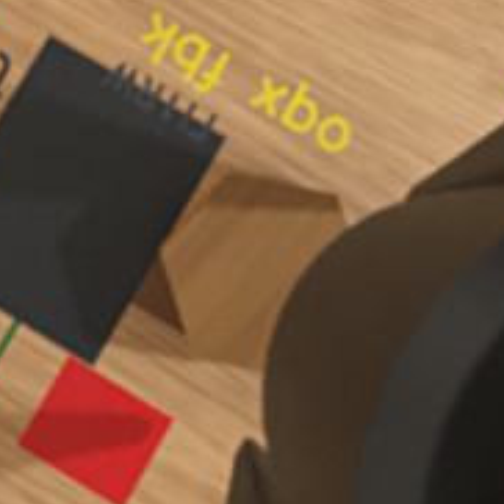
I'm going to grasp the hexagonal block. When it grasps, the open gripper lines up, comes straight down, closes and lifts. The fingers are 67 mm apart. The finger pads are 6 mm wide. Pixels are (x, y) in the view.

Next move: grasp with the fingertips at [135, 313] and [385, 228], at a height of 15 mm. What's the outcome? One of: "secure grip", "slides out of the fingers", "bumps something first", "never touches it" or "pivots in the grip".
secure grip
